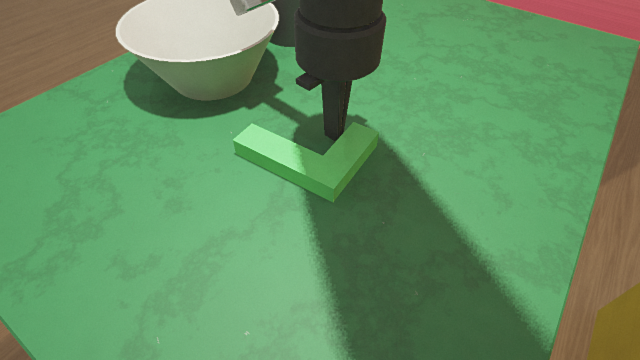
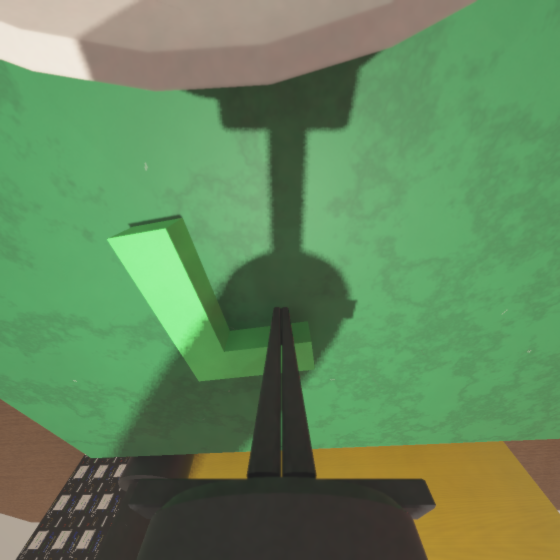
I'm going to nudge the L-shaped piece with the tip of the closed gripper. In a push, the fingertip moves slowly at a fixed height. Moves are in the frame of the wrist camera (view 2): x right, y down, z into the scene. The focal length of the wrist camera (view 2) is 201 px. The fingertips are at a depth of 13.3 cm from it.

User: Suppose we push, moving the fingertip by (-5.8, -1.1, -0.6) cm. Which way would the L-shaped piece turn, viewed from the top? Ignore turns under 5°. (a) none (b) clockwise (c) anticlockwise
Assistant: c

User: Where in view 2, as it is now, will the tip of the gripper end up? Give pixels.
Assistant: (189, 301)

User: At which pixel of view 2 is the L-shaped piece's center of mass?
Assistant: (221, 327)

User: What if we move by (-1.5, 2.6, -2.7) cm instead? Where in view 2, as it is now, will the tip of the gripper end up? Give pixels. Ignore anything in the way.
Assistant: (253, 373)
